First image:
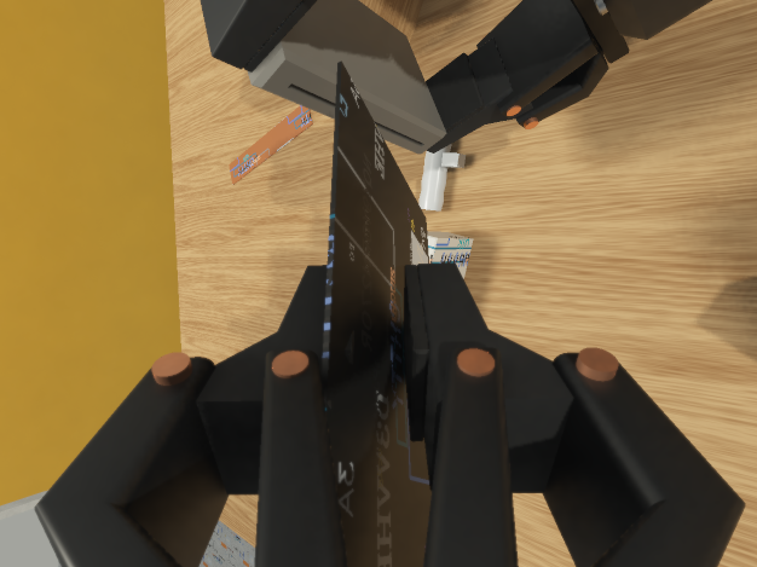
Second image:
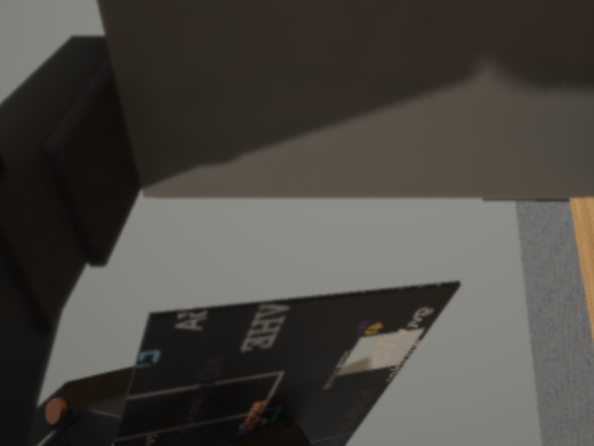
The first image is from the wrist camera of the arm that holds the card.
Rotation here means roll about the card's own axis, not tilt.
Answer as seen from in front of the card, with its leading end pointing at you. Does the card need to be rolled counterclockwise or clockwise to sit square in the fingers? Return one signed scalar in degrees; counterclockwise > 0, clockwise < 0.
22
